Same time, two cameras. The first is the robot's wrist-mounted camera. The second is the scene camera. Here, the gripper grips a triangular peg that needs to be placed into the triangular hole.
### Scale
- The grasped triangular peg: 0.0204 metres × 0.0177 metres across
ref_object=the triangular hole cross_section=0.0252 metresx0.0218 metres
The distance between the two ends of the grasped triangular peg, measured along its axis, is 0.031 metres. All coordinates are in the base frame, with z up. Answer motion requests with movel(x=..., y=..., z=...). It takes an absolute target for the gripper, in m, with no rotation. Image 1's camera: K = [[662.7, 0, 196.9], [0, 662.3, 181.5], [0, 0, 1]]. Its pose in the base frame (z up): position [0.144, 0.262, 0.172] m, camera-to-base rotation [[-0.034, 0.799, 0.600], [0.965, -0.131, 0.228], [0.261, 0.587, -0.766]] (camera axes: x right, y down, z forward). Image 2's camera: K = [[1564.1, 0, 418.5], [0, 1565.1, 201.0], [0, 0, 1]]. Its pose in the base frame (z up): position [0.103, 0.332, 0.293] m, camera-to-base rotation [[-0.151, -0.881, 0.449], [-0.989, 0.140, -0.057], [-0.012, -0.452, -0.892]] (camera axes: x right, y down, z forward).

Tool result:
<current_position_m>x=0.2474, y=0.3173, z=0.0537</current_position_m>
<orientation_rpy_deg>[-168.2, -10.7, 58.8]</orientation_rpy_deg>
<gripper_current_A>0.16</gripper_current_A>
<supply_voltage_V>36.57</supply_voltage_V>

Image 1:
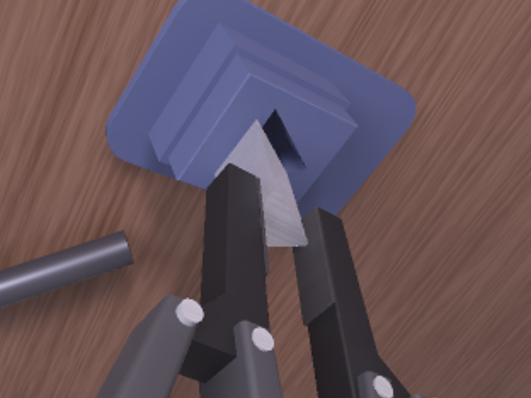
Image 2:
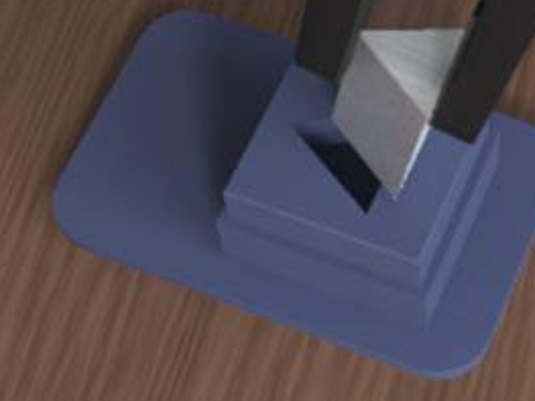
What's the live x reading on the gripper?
0.2474
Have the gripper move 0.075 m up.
movel(x=0.2474, y=0.3173, z=0.1287)
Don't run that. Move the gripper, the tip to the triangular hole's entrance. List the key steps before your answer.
Now at x=0.2474, y=0.3173, z=0.0537
Move by x=0.0012, y=0.0057, z=-0.0020
x: 0.2474 + 0.0012 = 0.2486
y: 0.3173 + 0.0057 = 0.3230
z: 0.0537 - 0.0020 = 0.0517
Answer: movel(x=0.2486, y=0.3230, z=0.0517)
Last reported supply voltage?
36.57 V
